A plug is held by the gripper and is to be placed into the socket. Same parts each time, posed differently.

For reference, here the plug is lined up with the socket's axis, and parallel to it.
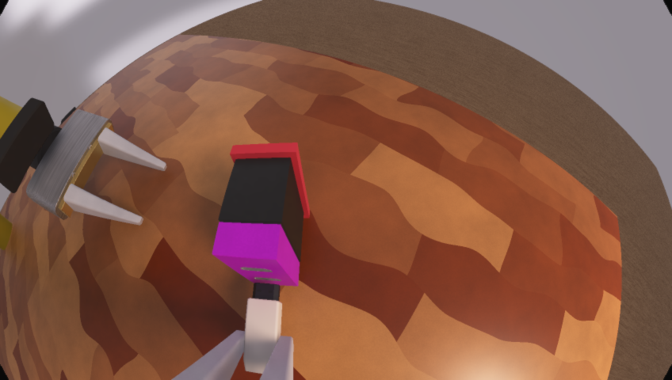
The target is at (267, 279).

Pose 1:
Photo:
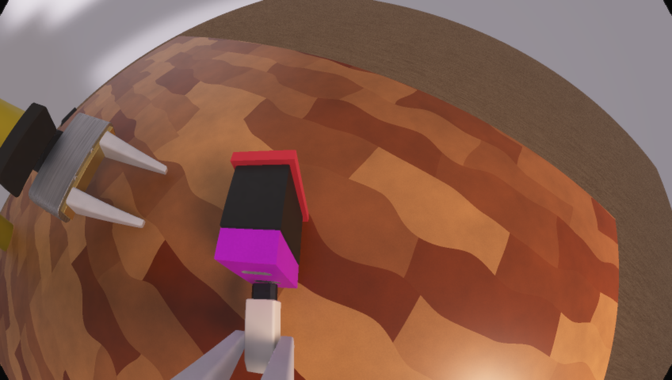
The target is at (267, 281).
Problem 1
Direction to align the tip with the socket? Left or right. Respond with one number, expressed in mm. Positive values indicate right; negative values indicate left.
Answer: 1.4
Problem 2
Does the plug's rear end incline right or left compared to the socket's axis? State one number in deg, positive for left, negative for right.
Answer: -2
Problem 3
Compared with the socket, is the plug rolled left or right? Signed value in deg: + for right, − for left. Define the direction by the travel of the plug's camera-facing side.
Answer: -11

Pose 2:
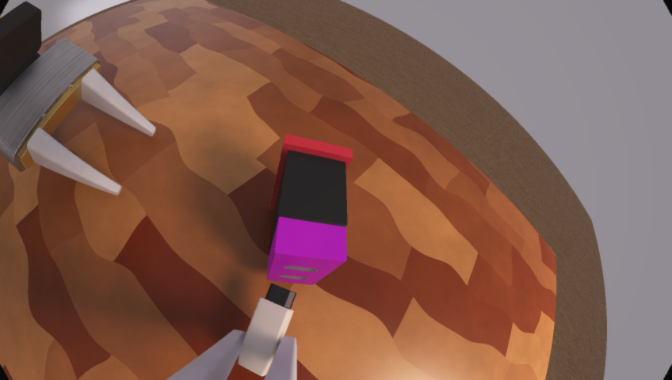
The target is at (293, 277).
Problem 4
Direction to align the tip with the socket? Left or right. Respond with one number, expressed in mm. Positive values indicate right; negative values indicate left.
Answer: 5.0
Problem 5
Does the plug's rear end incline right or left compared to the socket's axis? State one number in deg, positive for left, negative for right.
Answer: 17
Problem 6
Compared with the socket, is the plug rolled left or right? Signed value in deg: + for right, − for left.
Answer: -25

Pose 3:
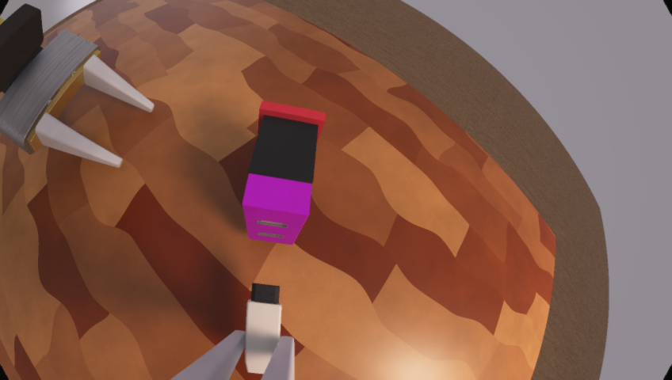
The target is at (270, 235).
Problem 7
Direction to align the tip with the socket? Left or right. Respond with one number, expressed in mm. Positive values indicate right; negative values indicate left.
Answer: -0.3
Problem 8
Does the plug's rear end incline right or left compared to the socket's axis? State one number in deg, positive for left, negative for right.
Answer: 0
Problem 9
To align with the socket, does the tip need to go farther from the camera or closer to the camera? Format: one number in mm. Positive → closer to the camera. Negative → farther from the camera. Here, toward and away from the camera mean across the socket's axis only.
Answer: -5.9
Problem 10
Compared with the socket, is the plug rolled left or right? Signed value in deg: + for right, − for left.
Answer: -2

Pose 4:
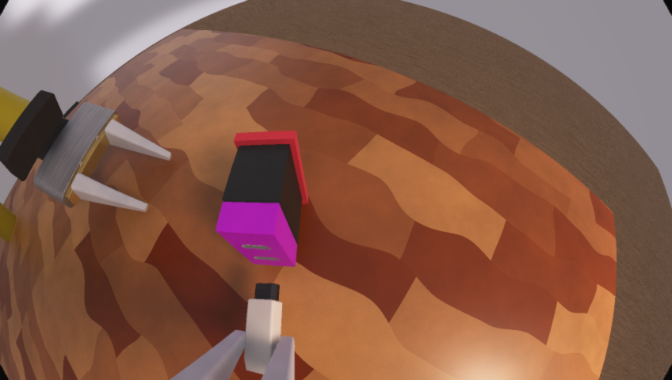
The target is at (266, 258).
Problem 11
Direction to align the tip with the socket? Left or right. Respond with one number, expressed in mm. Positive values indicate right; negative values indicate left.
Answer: -1.9
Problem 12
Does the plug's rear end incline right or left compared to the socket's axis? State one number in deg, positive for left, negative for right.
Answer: 0
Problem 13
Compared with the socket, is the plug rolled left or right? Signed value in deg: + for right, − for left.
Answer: -21

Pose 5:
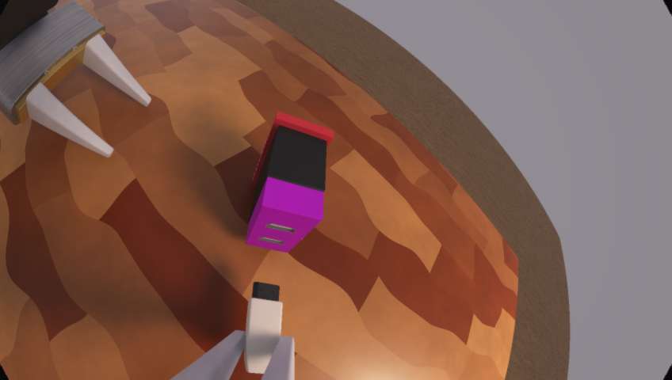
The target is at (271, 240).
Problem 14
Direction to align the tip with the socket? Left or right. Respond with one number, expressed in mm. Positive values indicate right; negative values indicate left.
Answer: 0.0
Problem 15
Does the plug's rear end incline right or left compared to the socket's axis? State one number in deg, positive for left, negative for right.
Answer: 0
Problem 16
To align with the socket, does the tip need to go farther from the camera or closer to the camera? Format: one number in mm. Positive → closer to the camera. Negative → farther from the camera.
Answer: 0.1
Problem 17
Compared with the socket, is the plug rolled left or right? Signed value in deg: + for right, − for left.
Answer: 0

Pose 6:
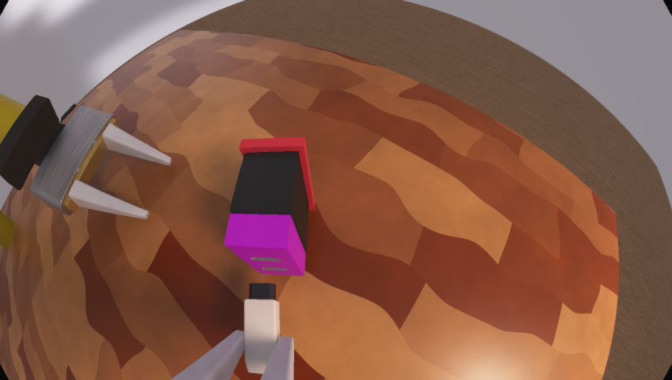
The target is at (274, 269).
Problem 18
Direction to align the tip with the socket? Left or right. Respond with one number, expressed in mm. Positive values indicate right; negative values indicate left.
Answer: 6.2
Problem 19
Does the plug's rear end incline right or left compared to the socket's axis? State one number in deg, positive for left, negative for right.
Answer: -4
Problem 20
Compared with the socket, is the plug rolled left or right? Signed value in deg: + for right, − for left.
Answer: 0

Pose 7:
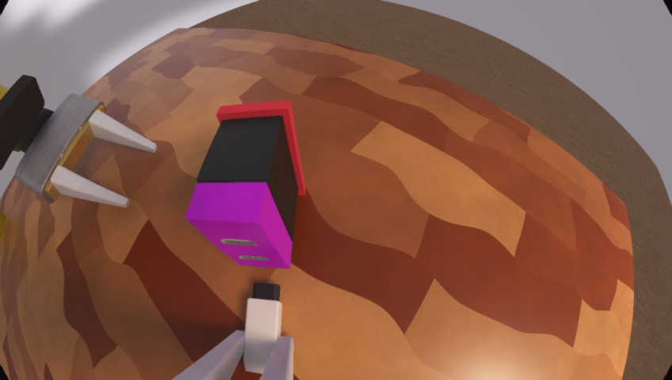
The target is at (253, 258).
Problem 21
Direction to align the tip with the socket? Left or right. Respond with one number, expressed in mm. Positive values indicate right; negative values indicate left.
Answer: -8.0
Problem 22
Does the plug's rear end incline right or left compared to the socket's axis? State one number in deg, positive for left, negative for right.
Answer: 0
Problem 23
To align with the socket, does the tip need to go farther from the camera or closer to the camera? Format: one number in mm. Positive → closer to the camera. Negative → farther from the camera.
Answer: 20.2
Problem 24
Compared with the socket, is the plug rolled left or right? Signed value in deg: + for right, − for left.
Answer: 0
